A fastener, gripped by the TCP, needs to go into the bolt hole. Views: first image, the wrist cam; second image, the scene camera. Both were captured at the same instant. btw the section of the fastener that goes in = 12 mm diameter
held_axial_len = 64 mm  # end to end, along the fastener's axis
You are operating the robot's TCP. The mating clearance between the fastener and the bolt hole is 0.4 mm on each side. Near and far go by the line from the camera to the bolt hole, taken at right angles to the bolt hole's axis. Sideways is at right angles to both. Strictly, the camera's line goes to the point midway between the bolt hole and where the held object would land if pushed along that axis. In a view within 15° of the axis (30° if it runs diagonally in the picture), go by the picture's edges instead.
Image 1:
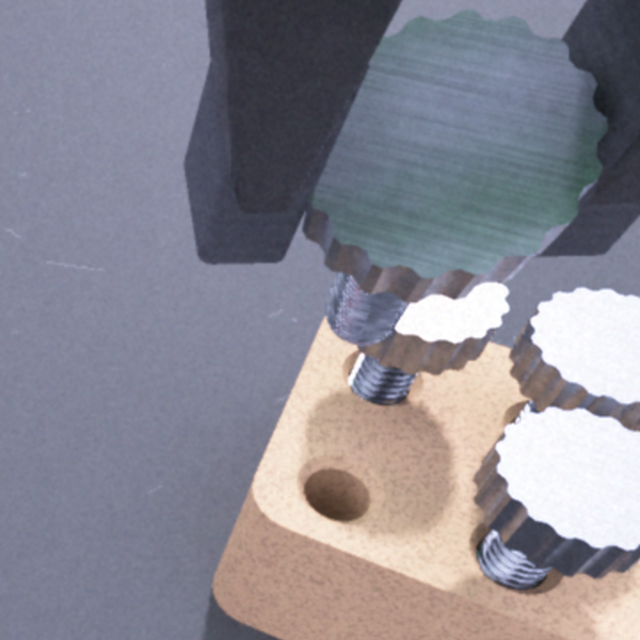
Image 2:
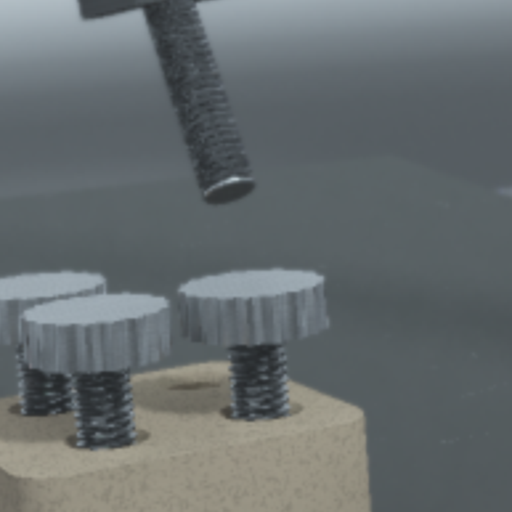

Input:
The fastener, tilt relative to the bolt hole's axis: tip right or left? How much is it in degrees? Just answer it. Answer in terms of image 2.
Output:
right, 12°
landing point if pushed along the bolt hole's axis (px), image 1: x=297, y=453
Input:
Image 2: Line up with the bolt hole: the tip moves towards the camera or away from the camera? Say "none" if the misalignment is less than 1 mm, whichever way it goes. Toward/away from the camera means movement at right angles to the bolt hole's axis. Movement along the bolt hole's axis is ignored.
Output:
none
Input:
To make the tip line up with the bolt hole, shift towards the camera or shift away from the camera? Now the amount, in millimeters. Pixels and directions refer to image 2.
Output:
away, 0.2 mm
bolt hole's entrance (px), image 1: x=340, y=488
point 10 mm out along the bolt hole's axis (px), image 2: x=189, y=334
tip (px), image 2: x=229, y=193
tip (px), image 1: x=362, y=311
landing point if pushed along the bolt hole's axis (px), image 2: x=244, y=376
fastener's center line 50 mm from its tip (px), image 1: x=421, y=195
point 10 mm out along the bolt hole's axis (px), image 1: x=356, y=458
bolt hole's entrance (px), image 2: x=192, y=380
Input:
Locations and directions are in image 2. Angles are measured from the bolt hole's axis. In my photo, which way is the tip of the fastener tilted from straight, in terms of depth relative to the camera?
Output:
Toward the camera
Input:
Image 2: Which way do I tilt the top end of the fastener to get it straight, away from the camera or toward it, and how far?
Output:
Toward the camera, 30 degrees
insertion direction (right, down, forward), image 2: [0.09, 0.98, 0.16]
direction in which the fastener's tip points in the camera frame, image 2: [0.26, 0.90, -0.36]
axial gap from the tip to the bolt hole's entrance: 39.7 mm
